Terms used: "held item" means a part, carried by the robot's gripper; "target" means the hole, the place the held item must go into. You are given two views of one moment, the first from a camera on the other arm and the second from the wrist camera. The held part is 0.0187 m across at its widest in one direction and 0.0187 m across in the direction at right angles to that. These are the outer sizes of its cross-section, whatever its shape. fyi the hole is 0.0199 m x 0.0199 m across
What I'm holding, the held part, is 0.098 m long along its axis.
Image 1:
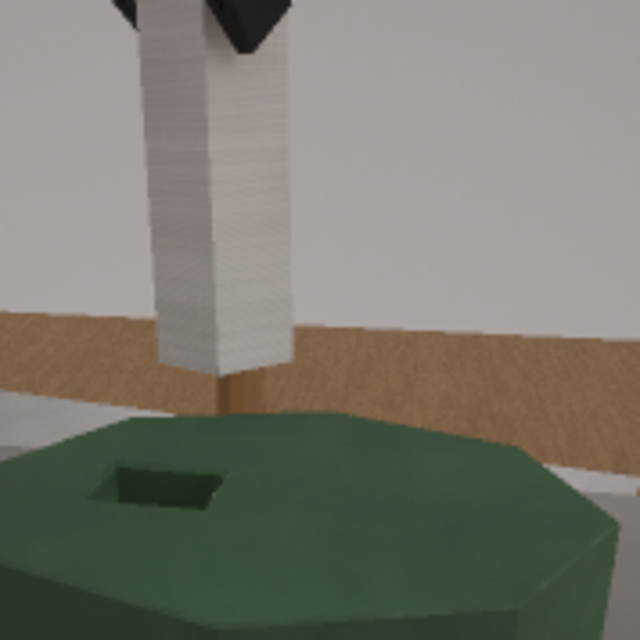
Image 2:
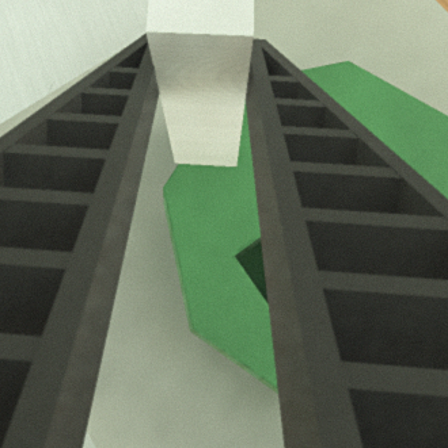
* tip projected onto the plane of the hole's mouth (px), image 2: (205, 145)
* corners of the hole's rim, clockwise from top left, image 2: (234, 255), (286, 217), (328, 273), (275, 314)

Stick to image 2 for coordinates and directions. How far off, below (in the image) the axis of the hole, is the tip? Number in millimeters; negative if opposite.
-37
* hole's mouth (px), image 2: (281, 264)
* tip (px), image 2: (207, 135)
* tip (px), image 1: (225, 361)
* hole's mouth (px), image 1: (156, 483)
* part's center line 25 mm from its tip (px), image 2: (206, 110)
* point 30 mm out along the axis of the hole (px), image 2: (298, 251)

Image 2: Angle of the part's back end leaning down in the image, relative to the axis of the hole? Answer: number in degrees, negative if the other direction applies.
+1
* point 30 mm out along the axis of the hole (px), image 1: (153, 302)
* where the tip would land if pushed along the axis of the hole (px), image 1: (225, 419)

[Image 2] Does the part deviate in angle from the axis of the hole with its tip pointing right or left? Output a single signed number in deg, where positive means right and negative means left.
+3

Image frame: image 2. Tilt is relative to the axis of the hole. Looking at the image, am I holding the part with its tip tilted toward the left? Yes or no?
No
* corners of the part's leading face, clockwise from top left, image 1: (158, 362), (232, 348), (293, 360), (218, 375)

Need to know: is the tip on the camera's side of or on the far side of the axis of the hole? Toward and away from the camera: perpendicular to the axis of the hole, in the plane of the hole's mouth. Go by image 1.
far side

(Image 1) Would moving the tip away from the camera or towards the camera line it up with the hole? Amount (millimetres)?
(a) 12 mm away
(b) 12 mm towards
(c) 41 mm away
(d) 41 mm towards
d
